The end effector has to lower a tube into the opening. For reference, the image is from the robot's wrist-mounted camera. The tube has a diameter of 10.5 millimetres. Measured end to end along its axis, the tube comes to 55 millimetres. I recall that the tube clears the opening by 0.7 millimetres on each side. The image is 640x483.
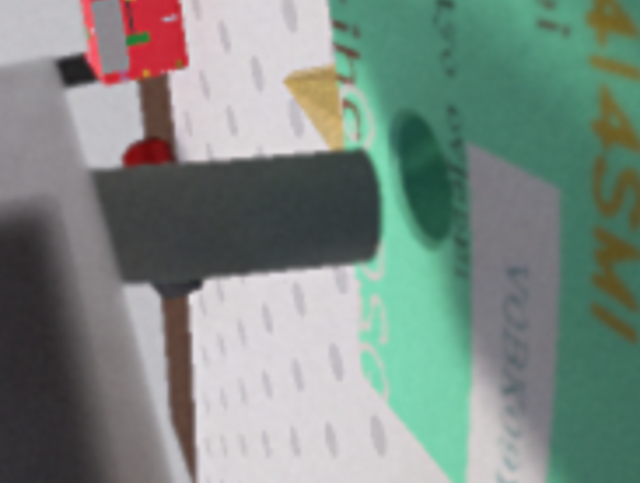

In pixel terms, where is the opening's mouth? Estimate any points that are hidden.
(418, 180)
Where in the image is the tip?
(363, 205)
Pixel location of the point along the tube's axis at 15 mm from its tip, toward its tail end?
(206, 219)
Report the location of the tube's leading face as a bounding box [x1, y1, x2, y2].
[345, 147, 383, 263]
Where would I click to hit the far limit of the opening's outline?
(395, 187)
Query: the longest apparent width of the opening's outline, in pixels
130
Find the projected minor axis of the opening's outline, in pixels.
51
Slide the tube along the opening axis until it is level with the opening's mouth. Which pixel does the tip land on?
(418, 190)
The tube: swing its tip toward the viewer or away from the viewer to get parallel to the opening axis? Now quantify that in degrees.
1° away
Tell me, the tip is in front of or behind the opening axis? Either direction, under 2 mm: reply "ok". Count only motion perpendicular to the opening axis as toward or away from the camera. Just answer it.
ok
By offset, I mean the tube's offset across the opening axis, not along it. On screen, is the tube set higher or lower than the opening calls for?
lower
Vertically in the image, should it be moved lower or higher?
Higher
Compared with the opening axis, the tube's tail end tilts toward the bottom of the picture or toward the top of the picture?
Up
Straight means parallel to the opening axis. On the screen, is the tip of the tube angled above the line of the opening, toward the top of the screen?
No
